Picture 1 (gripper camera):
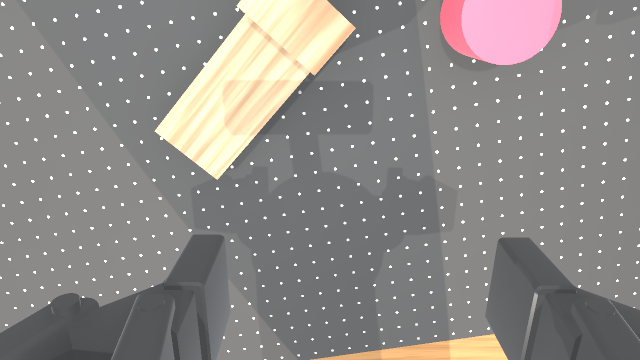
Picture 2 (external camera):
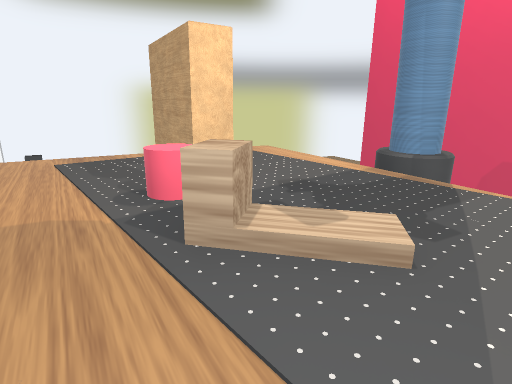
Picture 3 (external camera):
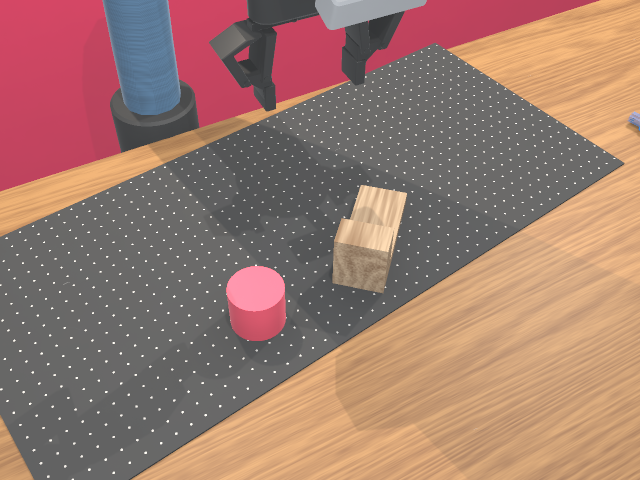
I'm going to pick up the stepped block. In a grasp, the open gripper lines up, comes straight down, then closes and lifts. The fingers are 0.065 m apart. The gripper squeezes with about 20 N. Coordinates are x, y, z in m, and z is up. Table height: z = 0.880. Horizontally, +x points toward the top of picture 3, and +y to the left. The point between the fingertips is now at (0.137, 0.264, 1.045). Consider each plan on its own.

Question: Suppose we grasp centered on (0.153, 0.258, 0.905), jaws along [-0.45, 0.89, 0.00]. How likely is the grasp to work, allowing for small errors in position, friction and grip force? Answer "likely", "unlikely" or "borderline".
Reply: unlikely

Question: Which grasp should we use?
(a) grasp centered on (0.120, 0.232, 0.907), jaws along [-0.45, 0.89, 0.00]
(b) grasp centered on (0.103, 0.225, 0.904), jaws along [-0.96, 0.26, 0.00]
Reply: (b)

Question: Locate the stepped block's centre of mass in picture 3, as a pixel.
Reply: (367, 242)
